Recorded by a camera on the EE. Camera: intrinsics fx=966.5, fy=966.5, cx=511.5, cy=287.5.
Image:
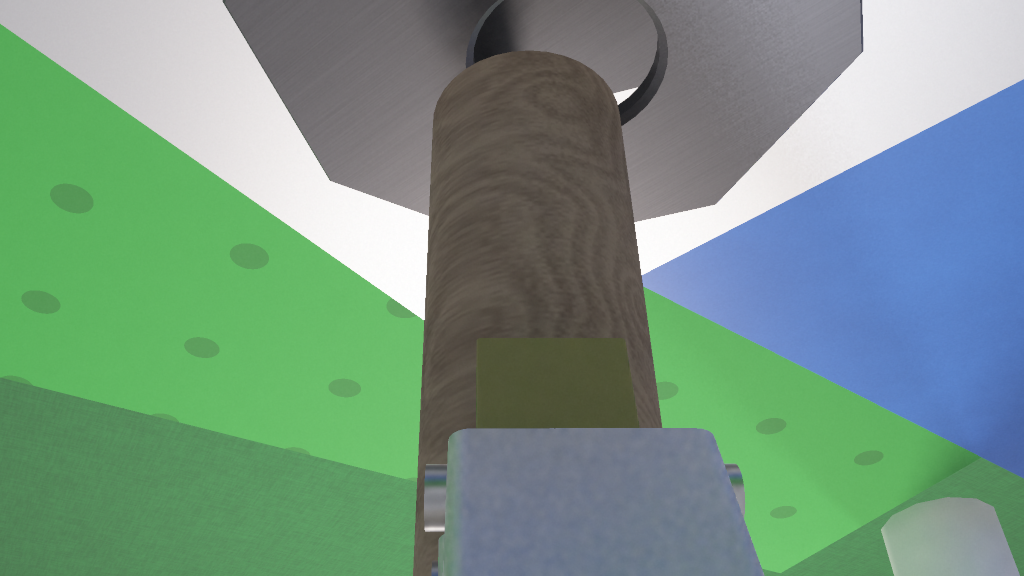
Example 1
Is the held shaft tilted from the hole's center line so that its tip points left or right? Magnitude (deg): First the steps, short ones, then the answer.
Tip at x=526, y=126
30 mm back along its center line: x=533, y=288
If it were straight, that would be at x=534, y=282
The difference has a component of 1.1 px left
At about 7.98 px/mm, that's 1.1 / 7.98 = 0.1 mm
Its rear end leans asin(0.1 / 30) = 0° that way
So: 0 deg
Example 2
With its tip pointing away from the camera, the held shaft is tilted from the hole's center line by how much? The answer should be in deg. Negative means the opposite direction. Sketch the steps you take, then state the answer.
If it were straight, the held shaft would be seen about 40° from end-on
It's seen about 42° from end-on
Its rear end leans 42 - 40 = 2° farther from the camera, so its tip points closer to the camera
So: -2
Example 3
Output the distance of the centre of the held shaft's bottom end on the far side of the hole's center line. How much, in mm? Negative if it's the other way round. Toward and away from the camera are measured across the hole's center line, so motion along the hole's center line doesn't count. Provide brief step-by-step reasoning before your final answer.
Tip at x=526, y=126, hole at x=566, y=64
Gap along the axis ≈ 8.7 mm
Pushed straight in, it lands at x=524, y=89
Its miss has a component of 21.1 px farther from the camera
Scale that way ≈ 5.47 px/mm
Offset = 21.1 / 5.47 = 3.9 mm
So: 3.9
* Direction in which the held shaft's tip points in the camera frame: [-0.02, -0.78, 0.62]
